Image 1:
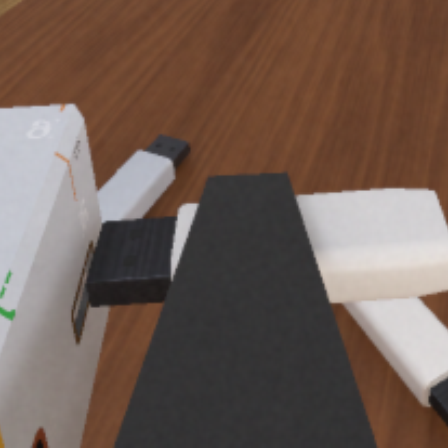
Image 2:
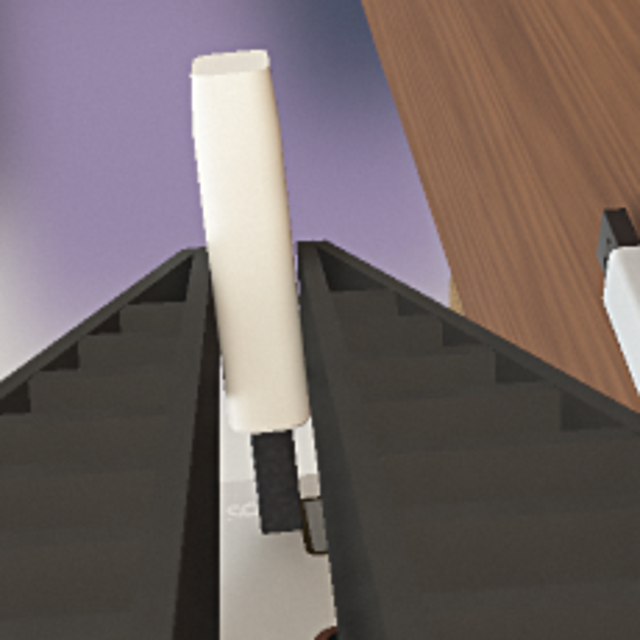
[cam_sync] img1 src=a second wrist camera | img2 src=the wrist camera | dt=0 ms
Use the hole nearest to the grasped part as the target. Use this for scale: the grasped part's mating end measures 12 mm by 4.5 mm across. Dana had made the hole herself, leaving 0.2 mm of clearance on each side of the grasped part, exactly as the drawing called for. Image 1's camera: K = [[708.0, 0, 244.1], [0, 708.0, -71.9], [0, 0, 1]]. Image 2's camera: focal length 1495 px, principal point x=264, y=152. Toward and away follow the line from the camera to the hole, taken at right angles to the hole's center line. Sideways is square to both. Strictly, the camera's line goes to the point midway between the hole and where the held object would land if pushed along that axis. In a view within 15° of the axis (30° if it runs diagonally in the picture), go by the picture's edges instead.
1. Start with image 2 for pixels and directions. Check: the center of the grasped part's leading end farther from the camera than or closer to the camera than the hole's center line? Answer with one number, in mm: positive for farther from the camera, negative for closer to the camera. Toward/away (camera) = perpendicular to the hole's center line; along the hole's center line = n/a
-0.5

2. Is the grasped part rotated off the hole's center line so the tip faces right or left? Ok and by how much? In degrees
2° right

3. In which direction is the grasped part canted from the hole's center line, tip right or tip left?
Right

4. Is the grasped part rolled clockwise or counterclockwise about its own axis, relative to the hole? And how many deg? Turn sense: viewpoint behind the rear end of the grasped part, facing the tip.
2° clockwise

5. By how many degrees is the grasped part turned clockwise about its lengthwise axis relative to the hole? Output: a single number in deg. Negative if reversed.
2

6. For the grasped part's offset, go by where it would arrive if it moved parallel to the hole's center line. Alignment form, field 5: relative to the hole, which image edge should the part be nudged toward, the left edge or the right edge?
Right edge

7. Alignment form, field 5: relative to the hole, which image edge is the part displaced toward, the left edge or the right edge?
Left edge
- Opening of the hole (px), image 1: x=84, y=290
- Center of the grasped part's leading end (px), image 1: x=96, y=262
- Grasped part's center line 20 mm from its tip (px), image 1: x=234, y=252
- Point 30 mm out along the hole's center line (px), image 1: x=288, y=279
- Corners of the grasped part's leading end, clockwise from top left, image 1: x=102, y=220, x=107, y=244, x=89, y=308, x=84, y=282
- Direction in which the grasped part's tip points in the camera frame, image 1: [-0.99, 0.10, 0.05]
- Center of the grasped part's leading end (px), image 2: x=280, y=507
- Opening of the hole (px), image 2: x=330, y=523
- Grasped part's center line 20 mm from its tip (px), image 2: x=261, y=336
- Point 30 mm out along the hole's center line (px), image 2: x=313, y=263
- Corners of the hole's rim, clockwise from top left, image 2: x=303, y=501, x=346, y=497, x=359, y=547, x=314, y=552
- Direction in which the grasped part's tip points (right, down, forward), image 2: [0.11, 0.97, 0.22]
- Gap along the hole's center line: 2.6 mm
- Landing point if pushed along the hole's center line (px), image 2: x=282, y=529
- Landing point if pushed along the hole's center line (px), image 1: x=79, y=263

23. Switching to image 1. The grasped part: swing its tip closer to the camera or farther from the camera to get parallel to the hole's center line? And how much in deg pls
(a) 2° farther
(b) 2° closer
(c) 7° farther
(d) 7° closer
b

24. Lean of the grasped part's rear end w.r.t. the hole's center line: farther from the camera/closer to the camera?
Closer

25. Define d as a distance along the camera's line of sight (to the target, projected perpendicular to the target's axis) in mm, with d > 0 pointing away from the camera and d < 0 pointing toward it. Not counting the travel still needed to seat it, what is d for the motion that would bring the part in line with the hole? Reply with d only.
4.0

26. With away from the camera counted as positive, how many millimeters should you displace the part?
4.0 mm
